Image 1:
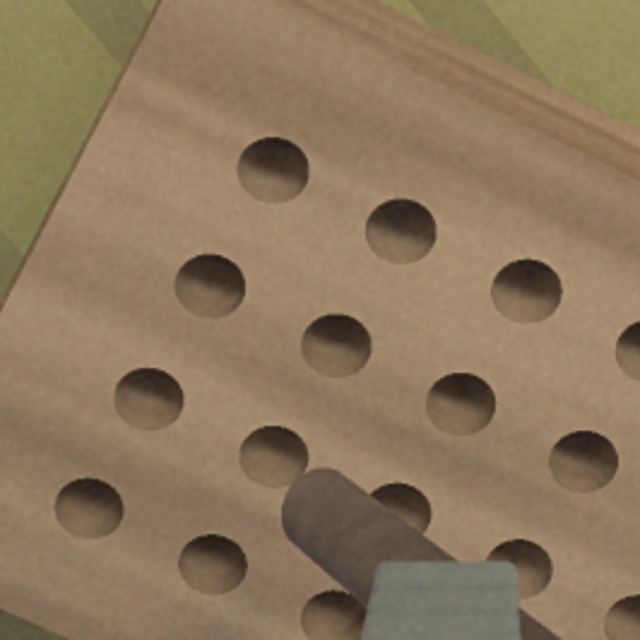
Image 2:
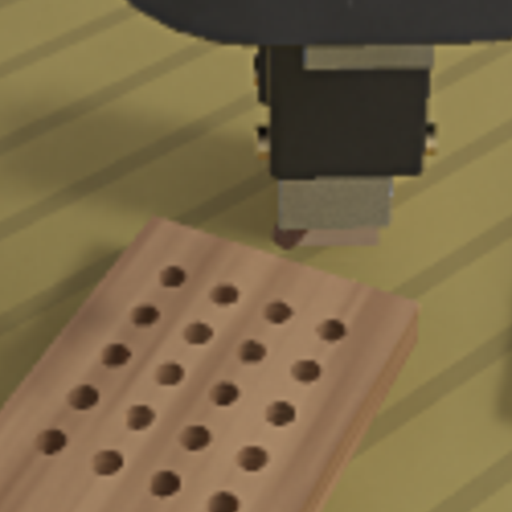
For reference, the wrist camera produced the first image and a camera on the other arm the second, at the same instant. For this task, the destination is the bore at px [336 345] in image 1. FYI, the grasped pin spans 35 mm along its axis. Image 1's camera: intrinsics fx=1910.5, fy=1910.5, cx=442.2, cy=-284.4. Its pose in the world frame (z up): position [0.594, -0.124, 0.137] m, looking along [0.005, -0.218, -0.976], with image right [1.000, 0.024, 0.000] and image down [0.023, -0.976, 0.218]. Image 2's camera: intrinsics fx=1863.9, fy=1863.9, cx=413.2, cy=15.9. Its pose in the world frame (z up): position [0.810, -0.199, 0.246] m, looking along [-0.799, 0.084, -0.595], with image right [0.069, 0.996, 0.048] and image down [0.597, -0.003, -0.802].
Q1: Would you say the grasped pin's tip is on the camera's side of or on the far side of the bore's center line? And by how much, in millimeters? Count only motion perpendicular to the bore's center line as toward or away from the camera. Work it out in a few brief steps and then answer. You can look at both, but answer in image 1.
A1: Image 1: tip at (313, 505), bore at (336, 345)
Image 2: tip at (285, 236), bore at (251, 352)
Let g be the gap along the axis, d the offset away from image 1's camera, and s the offset to the right in image 1
s ≈ -0.4 mm
In image 1 it looks 9.0 mm out along the axis: 0.51 g + 0.86 d = 9.0
In image 2 it looks 18.3 mm out along the axis: 0.68 g + 0.06 d - 0.73 s = 18.3
Solving: g = 27.0 mm, d = -5.5 mm
Answer: 5.5 mm to the camera's side

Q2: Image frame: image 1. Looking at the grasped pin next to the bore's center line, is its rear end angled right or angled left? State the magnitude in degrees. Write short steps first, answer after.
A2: Tip at (313, 505)
10 mm back along its center line: (389, 566)
If it were straight, that would be at (301, 620)
The difference has a component of 81.8 px right
At about 18.48 px/mm, that's 81.8 / 18.48 = 4.4 mm
Its rear end leans asin(4.4 / 10) = 26° that way, so its tip points left
Answer: 26° right

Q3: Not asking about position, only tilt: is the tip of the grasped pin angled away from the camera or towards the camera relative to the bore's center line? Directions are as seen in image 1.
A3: Away
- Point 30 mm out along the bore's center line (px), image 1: (308, 625)
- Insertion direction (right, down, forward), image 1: [0.00, -0.22, 0.98]
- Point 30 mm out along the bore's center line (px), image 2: (250, 222)
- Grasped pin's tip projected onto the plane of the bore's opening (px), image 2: (284, 351)
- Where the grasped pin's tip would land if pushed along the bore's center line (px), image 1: (338, 276)

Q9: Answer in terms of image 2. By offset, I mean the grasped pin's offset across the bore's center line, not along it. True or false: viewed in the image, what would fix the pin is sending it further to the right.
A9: False
